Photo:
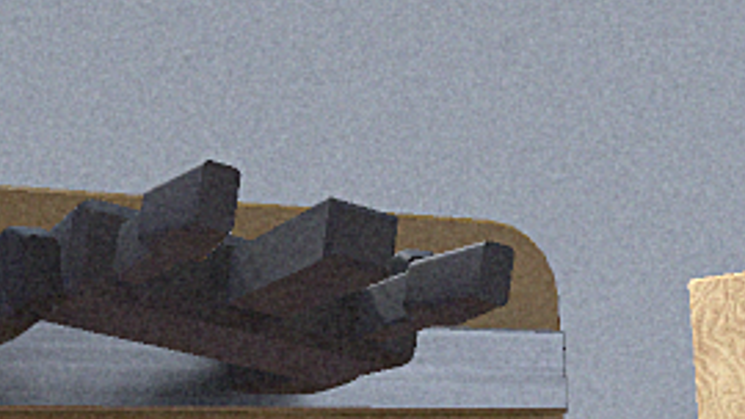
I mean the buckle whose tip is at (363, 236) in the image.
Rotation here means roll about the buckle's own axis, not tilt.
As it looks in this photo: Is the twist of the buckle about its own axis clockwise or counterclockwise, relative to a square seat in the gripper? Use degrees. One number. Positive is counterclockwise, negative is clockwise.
-12
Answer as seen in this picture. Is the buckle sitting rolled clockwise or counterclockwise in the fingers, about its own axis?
clockwise
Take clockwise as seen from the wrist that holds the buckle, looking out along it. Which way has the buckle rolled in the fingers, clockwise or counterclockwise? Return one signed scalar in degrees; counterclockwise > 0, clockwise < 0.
12
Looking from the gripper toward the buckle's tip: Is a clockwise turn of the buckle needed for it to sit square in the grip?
yes
